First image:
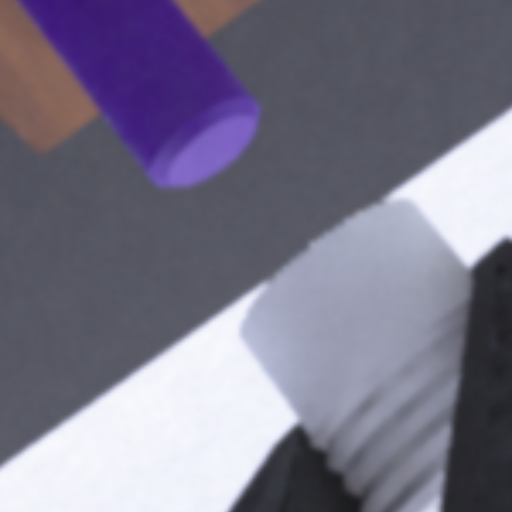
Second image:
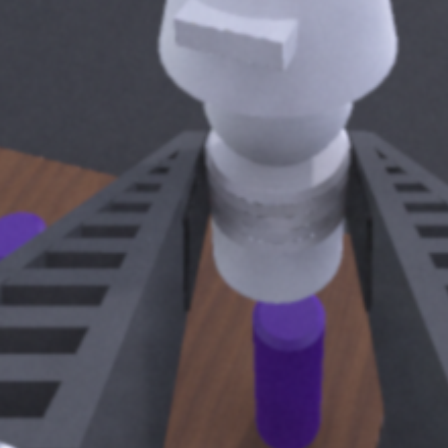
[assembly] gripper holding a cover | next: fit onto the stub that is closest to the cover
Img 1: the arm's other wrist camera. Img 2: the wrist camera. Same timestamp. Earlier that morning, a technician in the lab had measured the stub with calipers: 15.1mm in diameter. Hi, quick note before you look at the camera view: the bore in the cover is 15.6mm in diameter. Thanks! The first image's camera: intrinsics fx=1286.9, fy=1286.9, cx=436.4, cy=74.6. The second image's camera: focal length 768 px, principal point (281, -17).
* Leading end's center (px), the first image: (328, 269)
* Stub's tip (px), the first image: (212, 151)
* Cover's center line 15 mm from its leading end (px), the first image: (410, 375)
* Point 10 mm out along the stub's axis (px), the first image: (262, 215)
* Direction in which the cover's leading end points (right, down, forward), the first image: [-0.62, -0.71, 0.33]
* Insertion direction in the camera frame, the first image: [-0.62, -0.71, 0.33]
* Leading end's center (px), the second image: (277, 247)
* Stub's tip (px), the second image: (288, 312)
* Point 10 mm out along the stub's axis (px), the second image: (288, 281)
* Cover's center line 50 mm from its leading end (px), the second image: (278, 37)
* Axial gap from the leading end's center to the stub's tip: 20.1 mm
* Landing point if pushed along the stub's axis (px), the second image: (278, 312)
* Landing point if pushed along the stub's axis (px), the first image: (226, 138)

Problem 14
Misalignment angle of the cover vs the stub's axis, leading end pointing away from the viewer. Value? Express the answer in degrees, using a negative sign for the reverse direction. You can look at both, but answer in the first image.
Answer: 0

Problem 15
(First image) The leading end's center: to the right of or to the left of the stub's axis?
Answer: Right

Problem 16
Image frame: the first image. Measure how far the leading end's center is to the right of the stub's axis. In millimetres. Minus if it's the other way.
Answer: 2.1
